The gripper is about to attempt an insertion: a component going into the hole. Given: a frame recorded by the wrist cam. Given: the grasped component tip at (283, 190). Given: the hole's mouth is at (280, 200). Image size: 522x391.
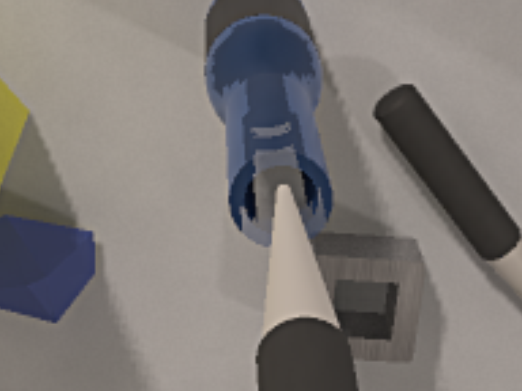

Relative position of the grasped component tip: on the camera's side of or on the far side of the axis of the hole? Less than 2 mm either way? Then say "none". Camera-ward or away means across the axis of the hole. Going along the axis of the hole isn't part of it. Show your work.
Tip at (283, 190), hole at (280, 200)
Gap along the axis ≈ 8.2 mm
Pushed straight in, it lands at (280, 171)
Its miss has a component of 28.6 px towards the camera
Scale that way ≈ 6.23 px/mm
Offset = 28.6 / 6.23 = 4.6 mm
Final answer: Camera's side
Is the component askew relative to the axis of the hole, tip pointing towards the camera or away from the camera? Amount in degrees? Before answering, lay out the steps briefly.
If it were straight, the component would be seen about 21° from end-on
It's seen about 27° from end-on
Its back end leans 27 - 21 = 6° away from the camera, so its tip points towards the camera
Final answer: Towards, 6 deg
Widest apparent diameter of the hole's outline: 74 px
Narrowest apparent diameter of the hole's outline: 69 px
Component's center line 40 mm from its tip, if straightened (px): (301, 308)
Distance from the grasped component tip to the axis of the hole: 4.6 mm
